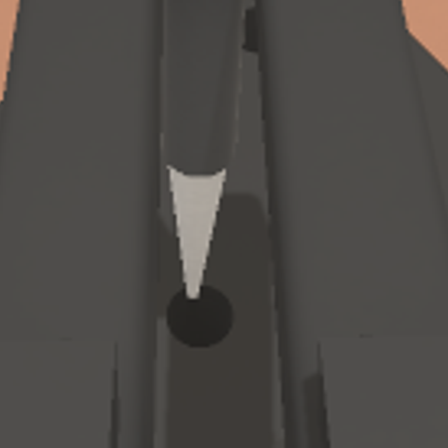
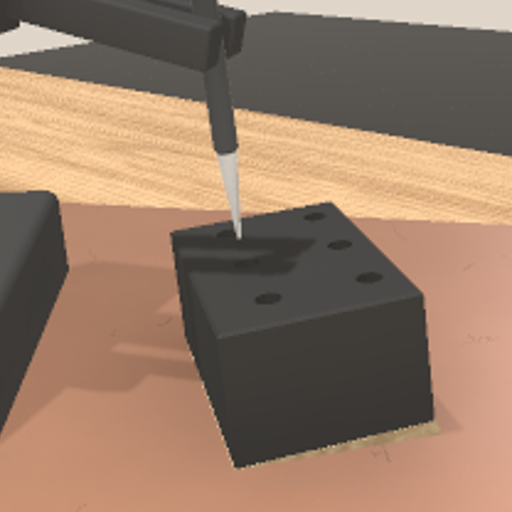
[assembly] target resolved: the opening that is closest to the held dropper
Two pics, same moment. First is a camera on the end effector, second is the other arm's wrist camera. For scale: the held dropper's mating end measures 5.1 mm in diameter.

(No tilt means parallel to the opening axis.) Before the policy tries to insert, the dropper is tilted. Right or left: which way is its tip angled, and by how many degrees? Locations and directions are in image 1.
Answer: Left, 2.4 degrees
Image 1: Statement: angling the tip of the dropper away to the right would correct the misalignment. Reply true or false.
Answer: true
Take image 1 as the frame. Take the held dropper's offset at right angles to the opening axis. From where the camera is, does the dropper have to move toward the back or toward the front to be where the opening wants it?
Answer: back
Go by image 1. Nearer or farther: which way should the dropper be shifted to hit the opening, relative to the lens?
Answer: Farther
